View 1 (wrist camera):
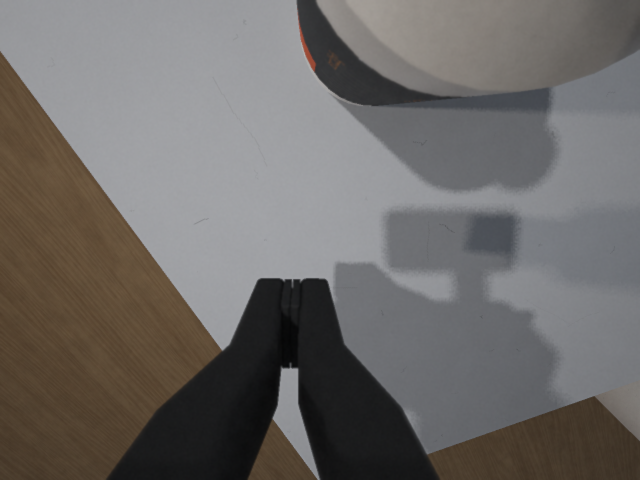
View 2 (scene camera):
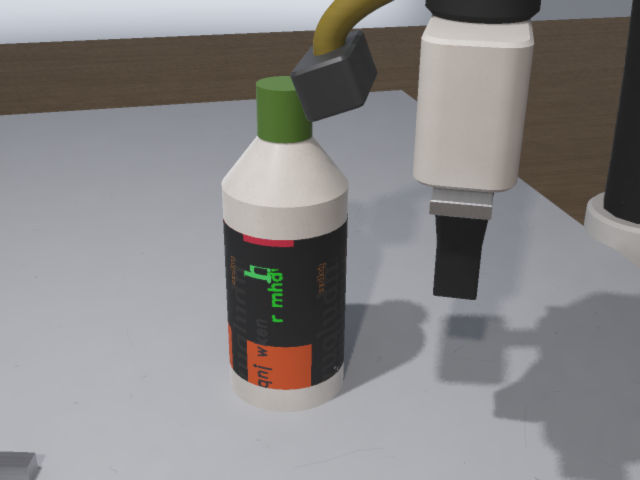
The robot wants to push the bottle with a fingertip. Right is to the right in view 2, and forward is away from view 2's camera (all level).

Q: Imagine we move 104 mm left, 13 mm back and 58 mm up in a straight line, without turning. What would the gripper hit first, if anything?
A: Nothing
